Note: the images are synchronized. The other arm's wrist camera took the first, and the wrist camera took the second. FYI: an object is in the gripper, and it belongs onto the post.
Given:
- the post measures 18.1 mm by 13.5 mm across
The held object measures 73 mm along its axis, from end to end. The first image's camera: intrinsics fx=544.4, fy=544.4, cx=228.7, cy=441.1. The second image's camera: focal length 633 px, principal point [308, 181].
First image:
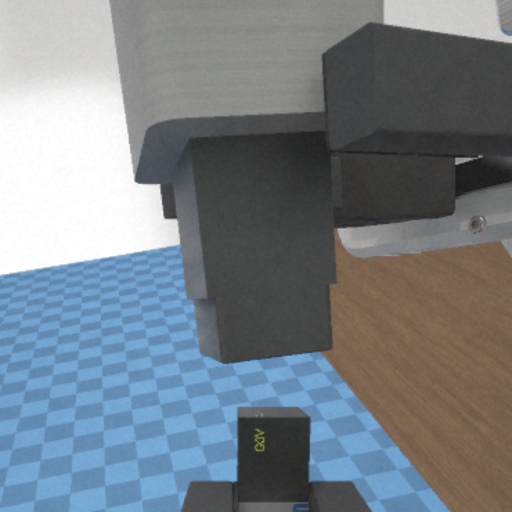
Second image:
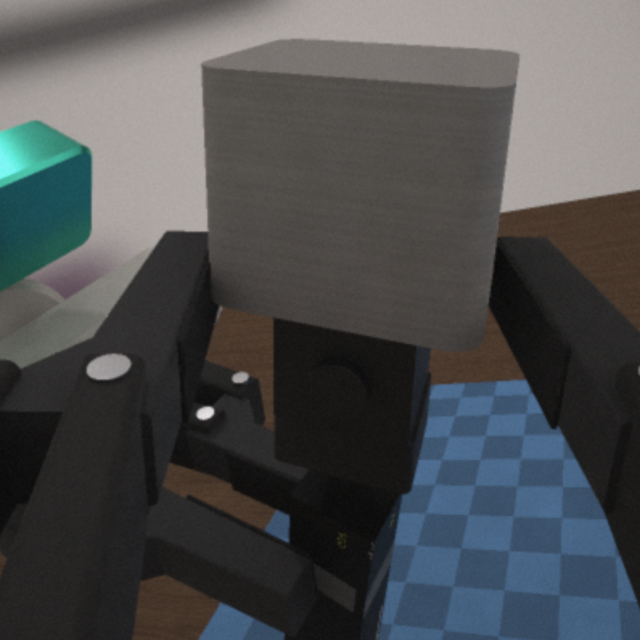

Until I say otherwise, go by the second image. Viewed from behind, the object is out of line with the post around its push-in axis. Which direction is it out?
Counterclockwise
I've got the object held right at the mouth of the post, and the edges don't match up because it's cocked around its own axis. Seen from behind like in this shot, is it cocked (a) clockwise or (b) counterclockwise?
b
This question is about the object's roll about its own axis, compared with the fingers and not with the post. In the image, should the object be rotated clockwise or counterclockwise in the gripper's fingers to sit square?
counterclockwise
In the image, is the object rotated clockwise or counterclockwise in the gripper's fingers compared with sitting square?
clockwise
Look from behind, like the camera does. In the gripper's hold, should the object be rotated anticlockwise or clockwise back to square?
It should be rotated anticlockwise by 18 degrees.
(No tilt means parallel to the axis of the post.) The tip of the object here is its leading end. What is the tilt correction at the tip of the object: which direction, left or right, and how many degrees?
Left, 3°
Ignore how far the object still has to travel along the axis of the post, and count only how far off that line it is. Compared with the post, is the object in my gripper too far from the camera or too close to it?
It's too far from the camera.
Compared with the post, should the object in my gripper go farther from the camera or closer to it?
It should go closer to the camera.
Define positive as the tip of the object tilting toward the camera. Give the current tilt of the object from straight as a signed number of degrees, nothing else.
8
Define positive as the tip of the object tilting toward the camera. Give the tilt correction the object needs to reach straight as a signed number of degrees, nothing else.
-8
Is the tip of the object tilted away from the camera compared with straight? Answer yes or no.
no
